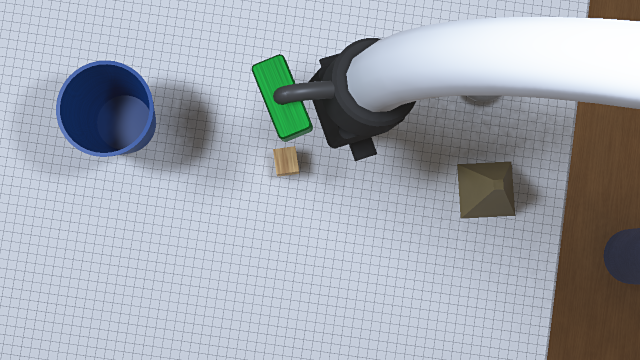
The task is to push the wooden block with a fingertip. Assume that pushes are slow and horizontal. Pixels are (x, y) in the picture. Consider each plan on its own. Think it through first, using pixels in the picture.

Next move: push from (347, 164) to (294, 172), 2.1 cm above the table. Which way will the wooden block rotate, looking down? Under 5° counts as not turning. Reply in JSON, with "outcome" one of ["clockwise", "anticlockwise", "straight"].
Center of mass: (286, 161)
Looking along the push, its line passes 1.2 cm left of the center of mass.
Pushing on the left turns it clockwise.
Answer: {"outcome": "clockwise"}

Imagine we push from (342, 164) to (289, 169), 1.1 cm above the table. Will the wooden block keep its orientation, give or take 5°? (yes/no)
Center of mass: (286, 161)
Looking along the push, its line passes 0.7 cm left of the center of mass.
Pushing on the left turns it clockwise.
Answer: no

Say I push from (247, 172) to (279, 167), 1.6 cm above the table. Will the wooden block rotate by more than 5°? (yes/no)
Center of mass: (286, 161)
Looking along the push, its line passes 0.5 cm right of the center of mass.
Pushing on the right turns it counterclockwise.
Answer: yes

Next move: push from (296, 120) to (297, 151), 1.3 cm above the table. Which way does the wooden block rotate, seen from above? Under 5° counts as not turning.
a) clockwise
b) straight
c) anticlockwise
Center of mass: (286, 161)
Looking along the push, its line passes 1.0 cm left of the center of mass.
Pushing on the left turns it clockwise.
Answer: a
